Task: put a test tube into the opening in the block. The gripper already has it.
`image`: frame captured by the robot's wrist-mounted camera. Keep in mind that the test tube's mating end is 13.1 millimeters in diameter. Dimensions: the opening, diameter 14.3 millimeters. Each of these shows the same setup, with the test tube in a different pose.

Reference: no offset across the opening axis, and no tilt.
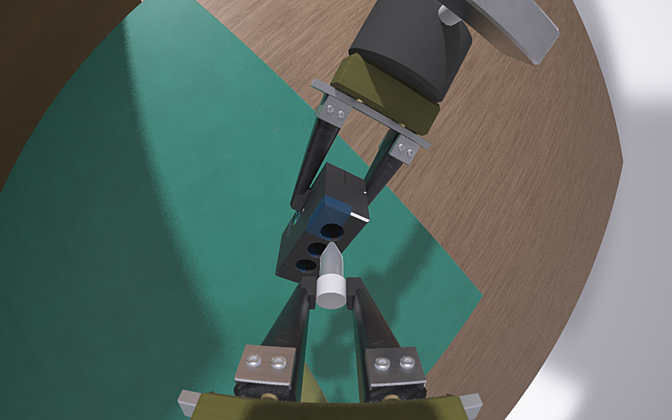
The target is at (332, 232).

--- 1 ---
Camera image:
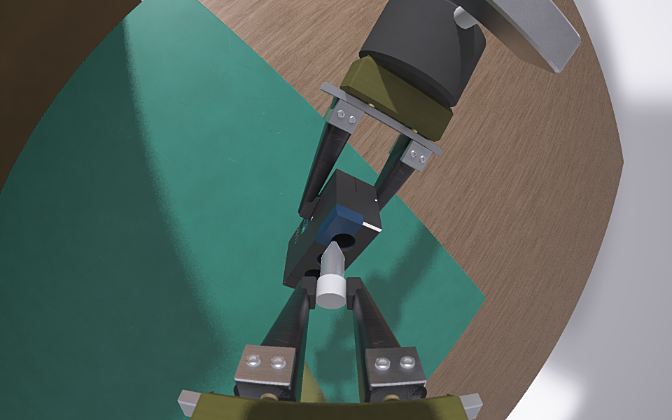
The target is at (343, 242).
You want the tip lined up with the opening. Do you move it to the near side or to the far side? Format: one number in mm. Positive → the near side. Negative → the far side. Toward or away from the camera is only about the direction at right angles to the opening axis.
-0.7
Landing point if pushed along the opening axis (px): (334, 241)

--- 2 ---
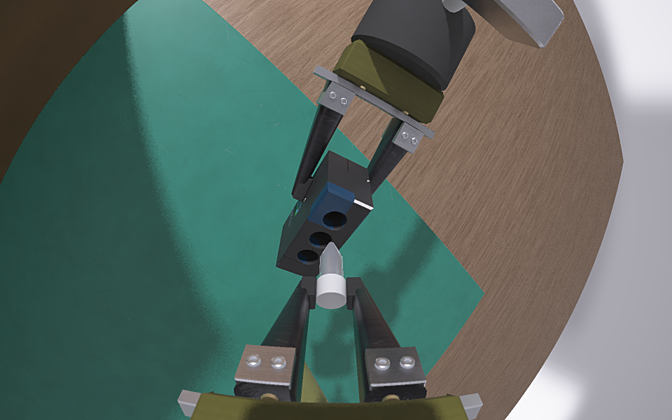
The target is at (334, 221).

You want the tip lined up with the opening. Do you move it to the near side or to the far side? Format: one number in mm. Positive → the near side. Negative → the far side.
9.2
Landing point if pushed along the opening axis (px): (331, 232)

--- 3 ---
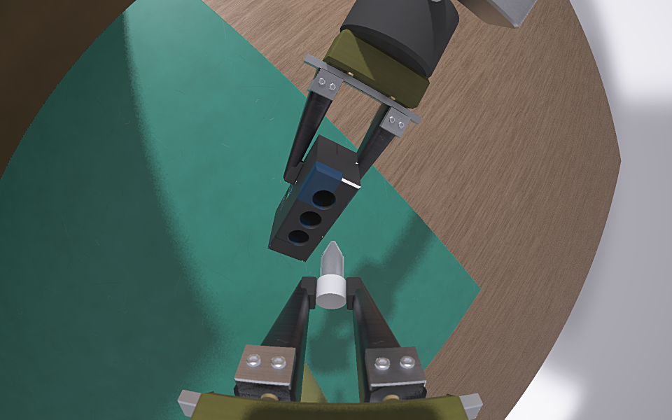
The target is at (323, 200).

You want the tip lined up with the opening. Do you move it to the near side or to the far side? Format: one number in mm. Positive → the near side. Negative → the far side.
14.0
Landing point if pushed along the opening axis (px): (333, 217)
